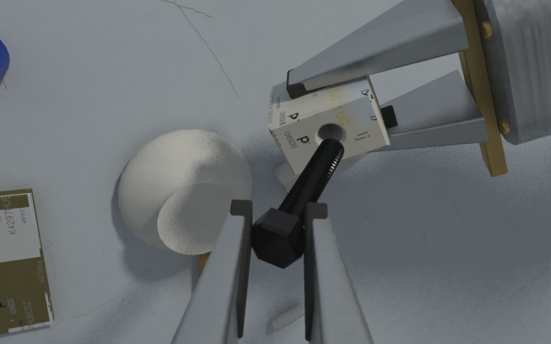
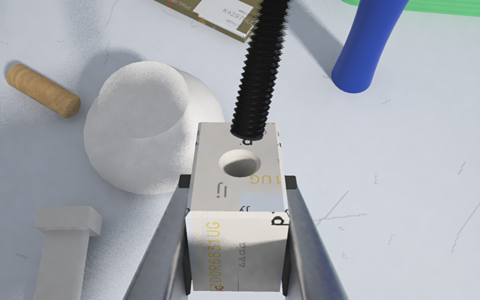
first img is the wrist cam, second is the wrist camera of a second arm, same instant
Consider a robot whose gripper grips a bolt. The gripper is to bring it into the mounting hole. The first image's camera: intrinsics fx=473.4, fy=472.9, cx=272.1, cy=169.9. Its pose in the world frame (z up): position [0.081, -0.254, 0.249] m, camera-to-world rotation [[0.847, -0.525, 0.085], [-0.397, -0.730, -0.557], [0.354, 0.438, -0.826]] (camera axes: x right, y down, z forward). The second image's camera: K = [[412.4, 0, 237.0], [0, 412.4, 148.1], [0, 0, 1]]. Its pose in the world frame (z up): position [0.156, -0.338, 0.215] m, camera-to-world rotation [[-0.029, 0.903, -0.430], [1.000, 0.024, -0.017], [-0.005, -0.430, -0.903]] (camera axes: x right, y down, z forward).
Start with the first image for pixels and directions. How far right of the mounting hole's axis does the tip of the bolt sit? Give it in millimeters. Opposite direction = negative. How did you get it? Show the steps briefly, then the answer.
Tip at (332, 148), mounting hole at (330, 136)
Gap along the axis ≈ 9.0 mm
Pushed straight in, it lands at (330, 132)
Its miss has a component of 0.6 px right
Scale that way ≈ 3.12 px/mm
Offset = 0.6 / 3.12 = 0.2 mm
So: 0.2

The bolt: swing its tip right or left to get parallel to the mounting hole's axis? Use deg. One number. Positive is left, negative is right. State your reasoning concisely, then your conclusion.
Tip at (332, 148)
30 mm back along its center line: (297, 206)
If it were straight, that would be at (339, 216)
The difference has a component of 41.3 px left
At about 3.87 px/mm, that's 41.3 / 3.87 = 10.7 mm
Its rear end leans asin(10.7 / 30) = 21° that way, so its tip points right
So: 21

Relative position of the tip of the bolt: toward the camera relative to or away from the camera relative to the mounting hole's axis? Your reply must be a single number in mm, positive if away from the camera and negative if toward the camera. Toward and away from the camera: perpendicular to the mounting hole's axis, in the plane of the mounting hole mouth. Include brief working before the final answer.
The first image: tip at (332, 148), mounting hole at (330, 136)
The second image: tip at (246, 134), mounting hole at (239, 162)
Let g be the gap along the axis, d the offset away from the first image's camera, and s the offset to the right in the first image
s ≈ 0.2 mm
In the first image it looks 3.9 mm out along the axis: 0.56 g + 0.83 d = 3.9
In the second image it looks 1.3 mm across the axis (right is positive): -0.97 d - 0.26 s = 1.3
Solving: g = 9.0 mm, d = -1.4 mm
So: -1.4

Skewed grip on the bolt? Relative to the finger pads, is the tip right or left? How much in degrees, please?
right, 22°

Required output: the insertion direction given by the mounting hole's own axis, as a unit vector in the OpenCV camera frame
[0.04, -0.62, 0.78]

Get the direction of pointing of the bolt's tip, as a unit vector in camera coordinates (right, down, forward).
[0.40, -0.54, 0.74]

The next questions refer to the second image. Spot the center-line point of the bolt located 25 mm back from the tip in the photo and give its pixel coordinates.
(270, 22)

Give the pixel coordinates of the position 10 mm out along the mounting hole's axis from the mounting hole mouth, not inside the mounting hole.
(240, 129)

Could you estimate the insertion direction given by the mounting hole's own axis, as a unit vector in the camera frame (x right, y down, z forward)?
[-0.01, 0.77, 0.64]

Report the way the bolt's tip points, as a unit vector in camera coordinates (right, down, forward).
[-0.20, 0.92, 0.35]

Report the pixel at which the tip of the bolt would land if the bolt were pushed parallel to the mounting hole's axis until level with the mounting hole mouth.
(245, 164)
